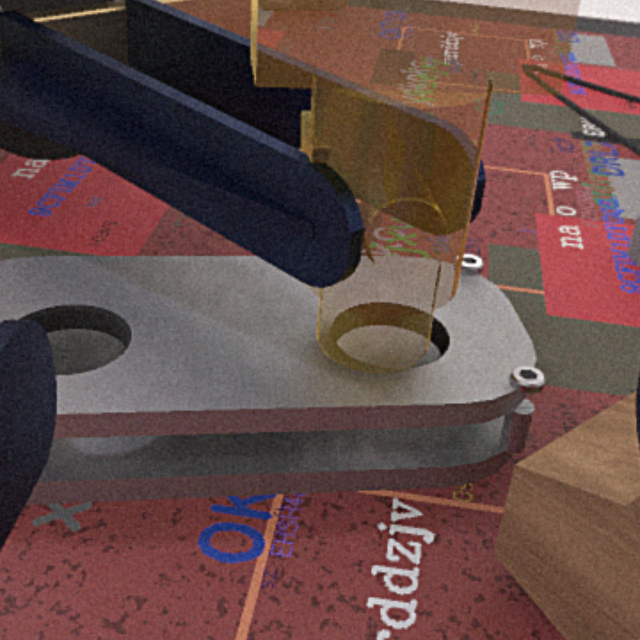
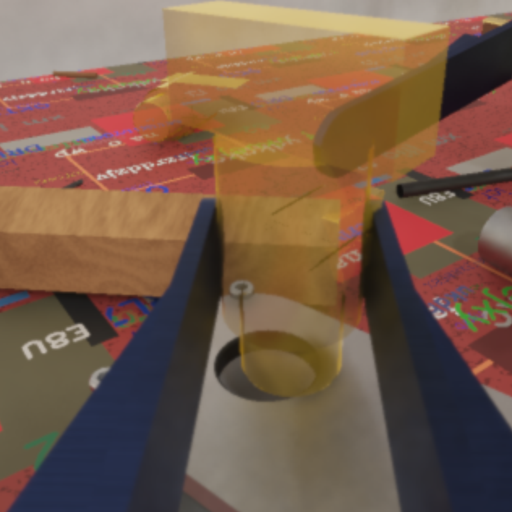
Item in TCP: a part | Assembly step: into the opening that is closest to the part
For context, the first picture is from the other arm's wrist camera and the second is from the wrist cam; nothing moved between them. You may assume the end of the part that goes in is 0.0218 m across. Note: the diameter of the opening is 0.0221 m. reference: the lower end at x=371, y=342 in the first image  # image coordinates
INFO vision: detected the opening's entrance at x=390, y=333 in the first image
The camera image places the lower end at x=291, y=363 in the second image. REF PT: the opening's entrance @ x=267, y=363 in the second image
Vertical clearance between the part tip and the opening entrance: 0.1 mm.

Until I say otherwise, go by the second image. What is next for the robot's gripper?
Shift the part 5.2 mm left. Then push it straight in.

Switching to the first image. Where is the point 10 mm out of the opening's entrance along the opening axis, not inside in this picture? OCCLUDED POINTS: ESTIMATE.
x=396, y=290

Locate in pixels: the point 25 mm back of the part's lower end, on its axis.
x=385, y=226

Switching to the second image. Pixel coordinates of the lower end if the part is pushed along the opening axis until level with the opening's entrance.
x=291, y=363

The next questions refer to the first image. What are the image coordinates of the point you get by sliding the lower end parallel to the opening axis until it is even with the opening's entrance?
x=371, y=342

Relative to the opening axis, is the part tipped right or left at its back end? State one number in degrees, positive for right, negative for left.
0
